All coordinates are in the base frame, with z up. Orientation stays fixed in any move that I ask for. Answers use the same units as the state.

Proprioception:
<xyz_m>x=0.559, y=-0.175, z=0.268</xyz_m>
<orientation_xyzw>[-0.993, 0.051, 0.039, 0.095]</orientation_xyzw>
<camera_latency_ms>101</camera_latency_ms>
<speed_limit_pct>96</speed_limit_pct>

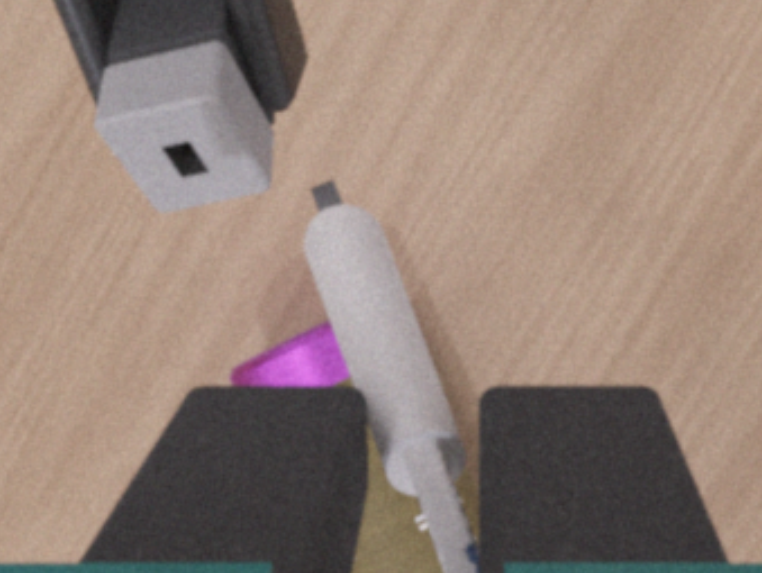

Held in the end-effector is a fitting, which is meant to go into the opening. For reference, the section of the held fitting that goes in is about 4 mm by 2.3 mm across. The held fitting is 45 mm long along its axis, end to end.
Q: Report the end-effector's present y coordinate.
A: -0.175
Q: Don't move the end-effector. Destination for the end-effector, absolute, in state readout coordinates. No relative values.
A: x=0.559, y=-0.175, z=0.268
